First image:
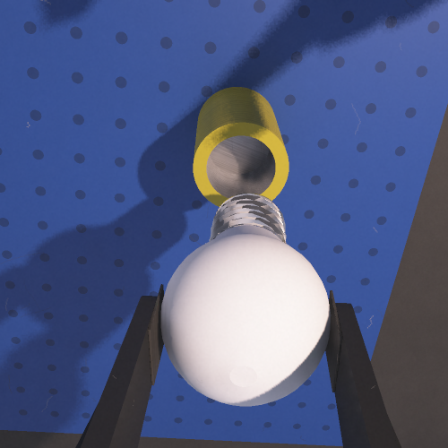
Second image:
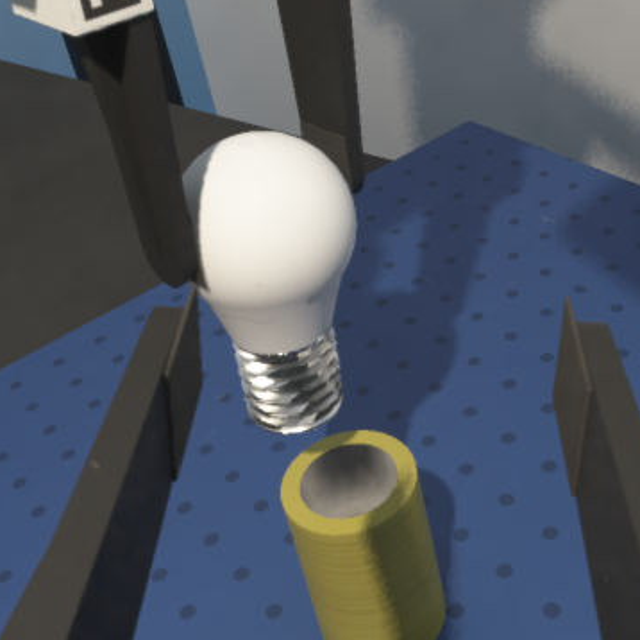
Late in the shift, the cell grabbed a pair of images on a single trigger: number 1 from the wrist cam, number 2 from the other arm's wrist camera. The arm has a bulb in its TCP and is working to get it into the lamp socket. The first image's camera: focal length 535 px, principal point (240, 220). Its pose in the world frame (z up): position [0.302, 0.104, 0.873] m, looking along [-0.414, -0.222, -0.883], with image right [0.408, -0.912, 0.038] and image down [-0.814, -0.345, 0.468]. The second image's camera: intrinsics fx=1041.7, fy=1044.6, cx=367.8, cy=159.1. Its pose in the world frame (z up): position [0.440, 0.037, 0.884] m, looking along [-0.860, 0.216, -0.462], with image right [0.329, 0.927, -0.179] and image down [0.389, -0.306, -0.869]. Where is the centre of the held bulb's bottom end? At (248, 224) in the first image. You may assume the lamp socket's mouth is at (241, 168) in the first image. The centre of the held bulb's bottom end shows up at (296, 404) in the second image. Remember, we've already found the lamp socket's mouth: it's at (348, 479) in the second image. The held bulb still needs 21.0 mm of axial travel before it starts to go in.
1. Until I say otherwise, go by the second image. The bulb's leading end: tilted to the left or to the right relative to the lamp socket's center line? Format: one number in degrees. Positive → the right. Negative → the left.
-4

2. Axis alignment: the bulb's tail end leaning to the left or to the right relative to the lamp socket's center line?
Right

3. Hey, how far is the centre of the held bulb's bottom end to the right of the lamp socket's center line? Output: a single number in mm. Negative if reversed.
-8

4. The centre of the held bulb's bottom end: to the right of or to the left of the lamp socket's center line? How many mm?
8 mm left

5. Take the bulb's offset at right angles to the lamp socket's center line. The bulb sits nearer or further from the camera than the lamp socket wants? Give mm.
Further, 10 mm.

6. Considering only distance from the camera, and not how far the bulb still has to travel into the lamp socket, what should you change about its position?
Move it closer to the camera

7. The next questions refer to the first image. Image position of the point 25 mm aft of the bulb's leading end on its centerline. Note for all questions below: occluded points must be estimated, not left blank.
(247, 260)

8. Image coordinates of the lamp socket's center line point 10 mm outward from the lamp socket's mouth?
(242, 179)

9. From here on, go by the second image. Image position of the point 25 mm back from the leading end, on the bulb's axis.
(281, 325)

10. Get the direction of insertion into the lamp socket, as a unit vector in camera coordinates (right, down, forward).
[0.18, 0.87, 0.46]

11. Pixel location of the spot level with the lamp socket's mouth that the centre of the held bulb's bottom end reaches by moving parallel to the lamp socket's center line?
(312, 463)

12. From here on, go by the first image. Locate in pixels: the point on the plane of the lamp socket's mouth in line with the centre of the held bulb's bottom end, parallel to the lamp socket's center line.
(245, 198)

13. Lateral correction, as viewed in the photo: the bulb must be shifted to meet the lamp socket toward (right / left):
Left

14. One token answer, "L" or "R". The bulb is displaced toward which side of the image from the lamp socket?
R
